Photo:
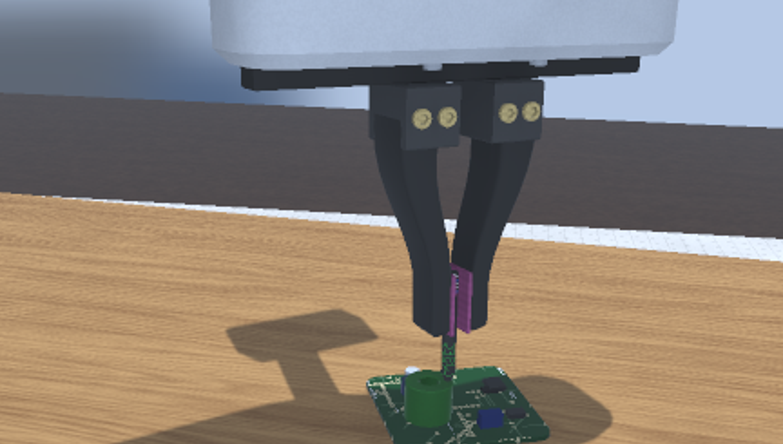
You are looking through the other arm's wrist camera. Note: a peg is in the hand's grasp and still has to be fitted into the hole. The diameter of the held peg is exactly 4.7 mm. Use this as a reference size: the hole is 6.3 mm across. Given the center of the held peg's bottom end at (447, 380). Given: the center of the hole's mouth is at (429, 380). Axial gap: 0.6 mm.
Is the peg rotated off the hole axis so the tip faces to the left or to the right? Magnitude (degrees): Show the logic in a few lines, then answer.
Tip at (447, 380)
30 mm back along its center line: (450, 292)
If it were straight, that would be at (452, 294)
The difference has a component of 2.2 px to the left
At about 3.22 px/mm, that's 2.2 / 3.22 = 0.7 mm
Its rear end leans asin(0.7 / 30) = 1° that way, so its tip points to the right
So: 1 degree right
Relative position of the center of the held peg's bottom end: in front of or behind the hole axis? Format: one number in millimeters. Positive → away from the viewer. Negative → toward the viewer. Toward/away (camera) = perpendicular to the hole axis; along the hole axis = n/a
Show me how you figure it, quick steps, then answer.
Tip at (447, 380), hole at (429, 380)
Gap along the axis ≈ 0.6 mm
Pushed straight in, it lands at (447, 381)
Its miss has a component of 0.4 px toward the viewer
Scale that way ≈ 1.41 px/mm
Offset = 0.4 / 1.41 = 0.3 mm
So: -0.3
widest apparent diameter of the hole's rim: 19 px
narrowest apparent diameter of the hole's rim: 9 px
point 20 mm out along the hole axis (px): (431, 324)
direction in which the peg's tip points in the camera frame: [0.00, 0.93, 0.37]
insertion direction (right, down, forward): [-0.02, 0.90, 0.43]
